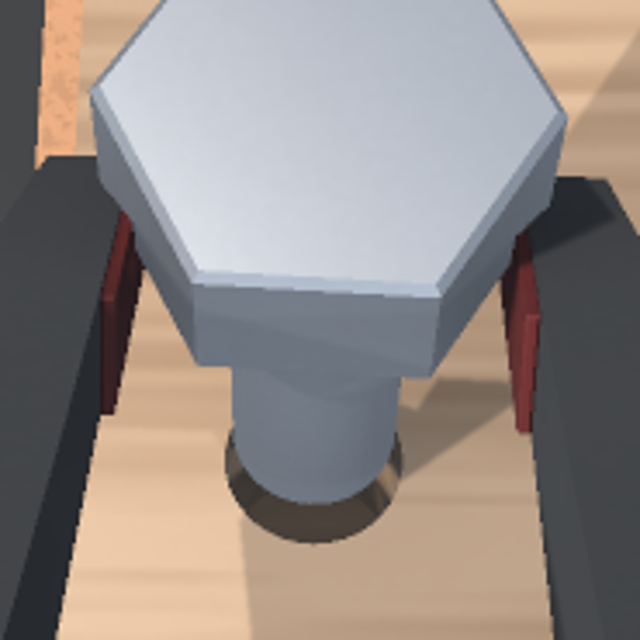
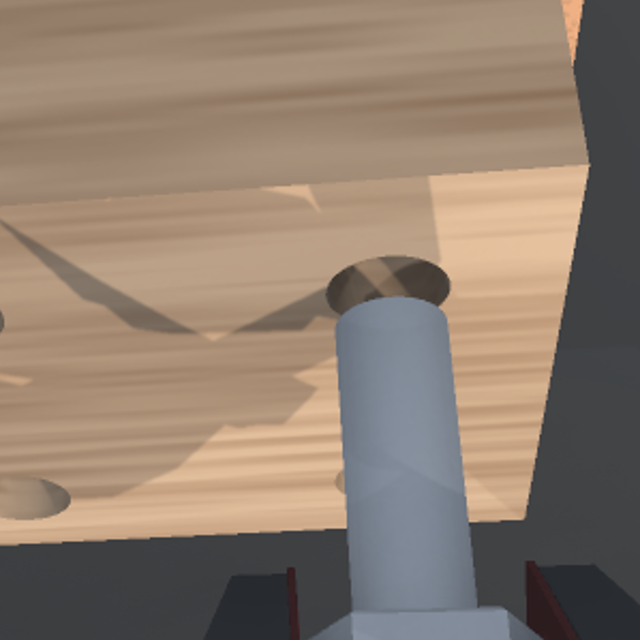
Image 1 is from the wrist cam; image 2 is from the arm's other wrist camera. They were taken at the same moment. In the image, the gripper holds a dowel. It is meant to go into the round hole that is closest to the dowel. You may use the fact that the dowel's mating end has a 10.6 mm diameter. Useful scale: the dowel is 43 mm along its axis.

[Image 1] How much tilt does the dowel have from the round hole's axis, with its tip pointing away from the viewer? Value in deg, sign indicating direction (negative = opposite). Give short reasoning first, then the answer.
If it were straight, the dowel would be seen about 22° from end-on
It's seen about 22° from end-on
Its rear end leans 22 - 22 = 0°
Final answer: 0
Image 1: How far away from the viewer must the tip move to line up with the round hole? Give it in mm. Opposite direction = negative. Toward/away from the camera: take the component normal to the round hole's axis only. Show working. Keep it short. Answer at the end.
Image 1: tip at (313, 428), round hole at (313, 459)
Image 2: tip at (391, 327), round hole at (388, 291)
Let g be the gap along the axis, d the offset away from image 1's camera, and s the offset to the right in image 1
s ≈ -0.1 mm
In image 1 it looks 2.1 mm out along the axis: 0.37 g + 0.93 d = 2.1
In image 2 it looks 3.4 mm out along the axis: 0.84 g + 0.55 d - 0.05 s = 3.4
Solving: g = 3.5 mm, d = 0.9 mm
Final answer: -0.9
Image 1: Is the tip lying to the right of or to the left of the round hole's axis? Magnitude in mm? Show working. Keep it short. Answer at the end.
Tip at (313, 428), round hole at (313, 459)
Gap along the axis ≈ 3.6 mm
Pushed straight in, it lands at (313, 448)
Its miss has a component of 1.0 px to the left
Scale that way ≈ 15.1 px/mm
Offset = 1.0 / 15.1 = 0.1 mm
Final answer: Left, 0.1 mm
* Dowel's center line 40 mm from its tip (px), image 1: (326, 130)
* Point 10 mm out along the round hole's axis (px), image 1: (315, 400)
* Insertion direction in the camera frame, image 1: [0.00, 0.44, 0.90]
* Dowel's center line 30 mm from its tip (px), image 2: (416, 626)
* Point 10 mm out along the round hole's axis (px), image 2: (395, 382)
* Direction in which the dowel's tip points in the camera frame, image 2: [0.00, -0.86, 0.51]
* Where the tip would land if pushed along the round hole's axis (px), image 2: (388, 295)
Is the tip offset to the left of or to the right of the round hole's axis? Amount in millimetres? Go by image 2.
0.0 mm
